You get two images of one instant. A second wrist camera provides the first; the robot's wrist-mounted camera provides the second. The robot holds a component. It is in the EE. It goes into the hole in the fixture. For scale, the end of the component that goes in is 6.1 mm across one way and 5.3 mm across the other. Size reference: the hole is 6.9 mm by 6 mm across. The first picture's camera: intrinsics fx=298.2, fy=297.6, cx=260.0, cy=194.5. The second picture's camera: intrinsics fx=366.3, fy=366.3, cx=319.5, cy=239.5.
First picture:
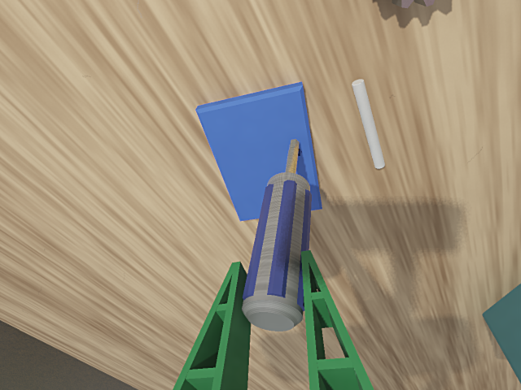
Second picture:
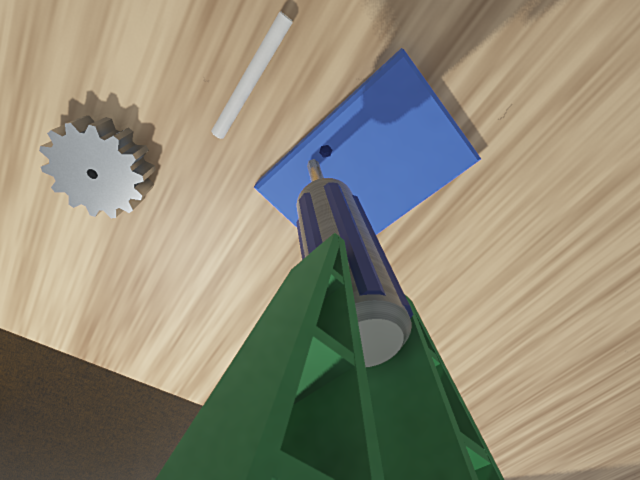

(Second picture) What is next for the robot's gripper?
Swing the component's back end 9 deg to the left, pivoting on its tip. Roll it 3 deg clockwise, as seen from its back end. Shift the component 6.0 mm to the right and 6.4 mm toward the viewer. Then slide it straight in.
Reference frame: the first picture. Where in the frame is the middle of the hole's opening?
(296, 152)
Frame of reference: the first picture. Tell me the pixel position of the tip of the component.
(294, 142)
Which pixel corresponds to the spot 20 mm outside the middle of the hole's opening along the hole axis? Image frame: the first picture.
(298, 169)
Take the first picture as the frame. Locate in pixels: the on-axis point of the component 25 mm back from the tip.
(291, 167)
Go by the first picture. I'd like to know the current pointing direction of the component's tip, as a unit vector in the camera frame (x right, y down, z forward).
[0.16, -0.71, 0.69]
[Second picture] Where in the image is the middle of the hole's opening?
(325, 151)
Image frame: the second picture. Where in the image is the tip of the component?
(312, 164)
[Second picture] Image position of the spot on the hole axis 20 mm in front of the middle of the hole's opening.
(325, 165)
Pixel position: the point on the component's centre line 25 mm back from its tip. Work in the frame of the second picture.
(319, 185)
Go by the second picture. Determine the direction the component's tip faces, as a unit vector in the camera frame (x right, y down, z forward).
[-0.13, -0.55, 0.82]
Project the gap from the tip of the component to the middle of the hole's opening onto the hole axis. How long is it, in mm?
1.9 mm
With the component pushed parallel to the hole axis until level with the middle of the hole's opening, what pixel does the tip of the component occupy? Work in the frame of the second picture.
(313, 162)
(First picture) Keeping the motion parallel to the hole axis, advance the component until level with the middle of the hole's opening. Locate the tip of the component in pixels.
(294, 140)
